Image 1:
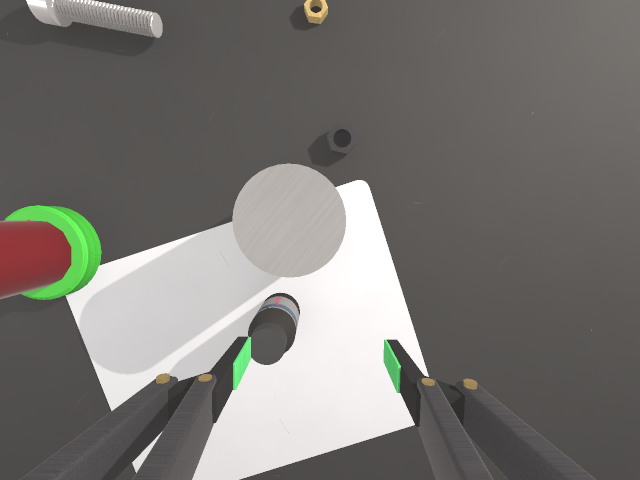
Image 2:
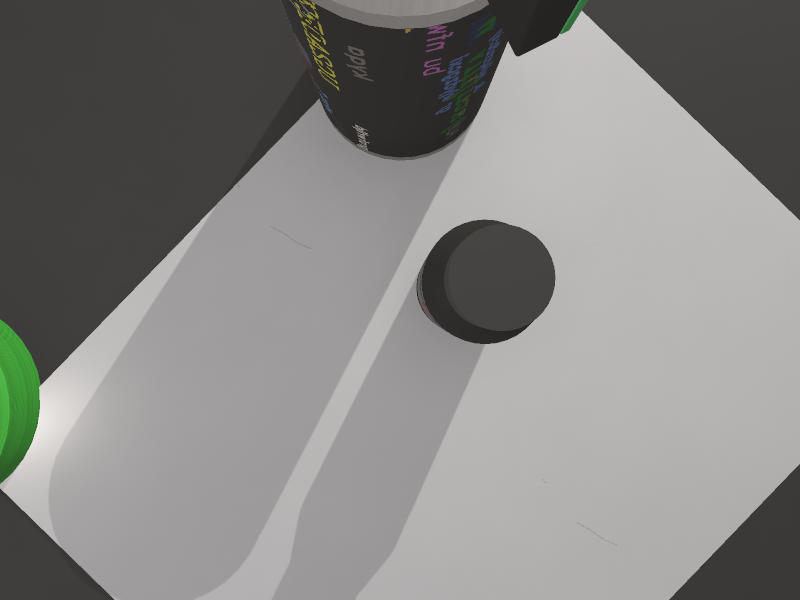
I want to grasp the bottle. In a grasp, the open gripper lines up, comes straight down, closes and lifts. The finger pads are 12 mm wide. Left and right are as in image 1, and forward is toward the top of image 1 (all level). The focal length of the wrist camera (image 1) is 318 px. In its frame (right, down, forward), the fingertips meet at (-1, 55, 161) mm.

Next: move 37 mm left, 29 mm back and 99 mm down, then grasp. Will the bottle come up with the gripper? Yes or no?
Yes

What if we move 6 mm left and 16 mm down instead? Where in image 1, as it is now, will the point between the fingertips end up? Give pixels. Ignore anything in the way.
(306, 336)

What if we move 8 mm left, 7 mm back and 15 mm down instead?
(302, 349)

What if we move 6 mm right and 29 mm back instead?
(328, 404)

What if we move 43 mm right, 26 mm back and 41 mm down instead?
(385, 361)
